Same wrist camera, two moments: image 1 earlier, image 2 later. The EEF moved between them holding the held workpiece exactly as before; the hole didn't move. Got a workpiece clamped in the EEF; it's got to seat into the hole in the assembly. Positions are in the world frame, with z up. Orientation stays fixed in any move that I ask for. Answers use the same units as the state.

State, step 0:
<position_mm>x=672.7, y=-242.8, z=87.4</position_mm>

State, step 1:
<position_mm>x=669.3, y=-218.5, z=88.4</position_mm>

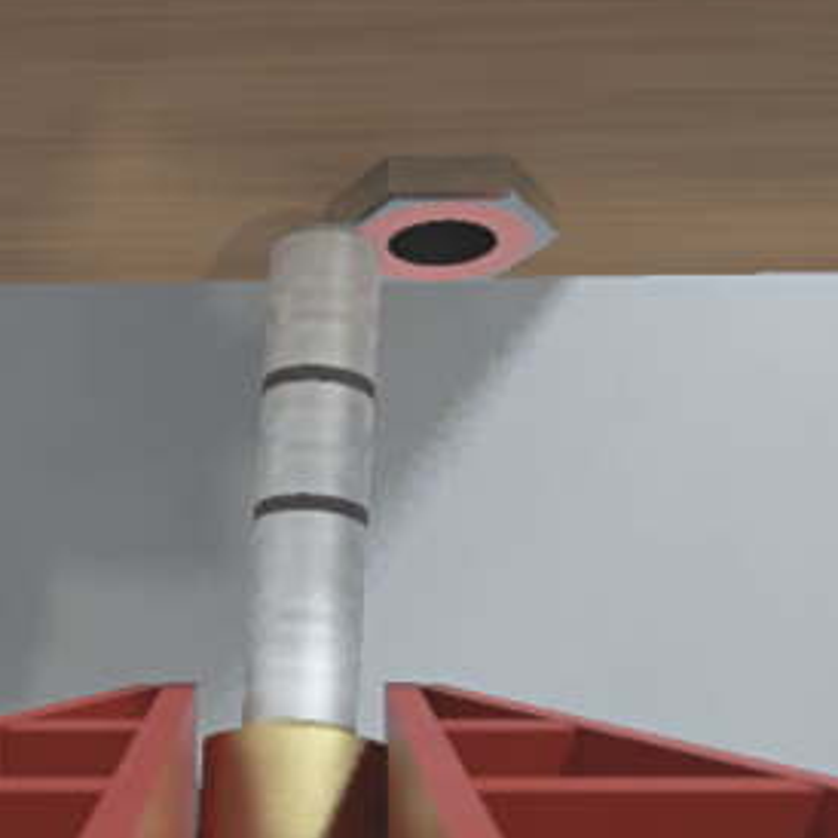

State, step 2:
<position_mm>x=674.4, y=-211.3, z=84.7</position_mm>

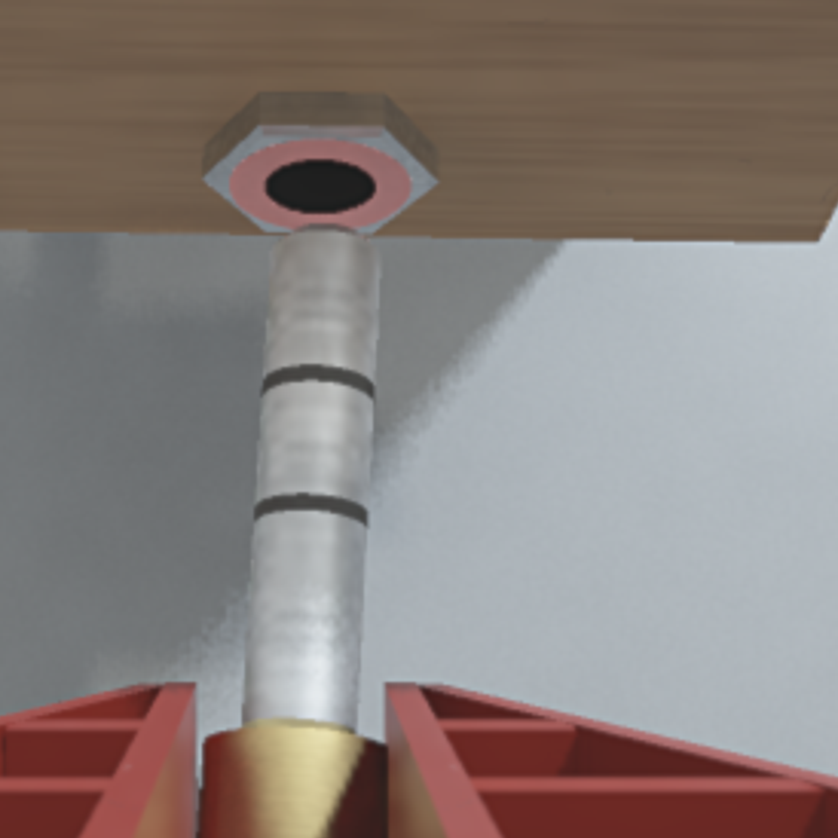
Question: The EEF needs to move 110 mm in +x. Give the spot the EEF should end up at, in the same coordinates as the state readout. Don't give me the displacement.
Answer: x=784.4, y=-211.3, z=84.7
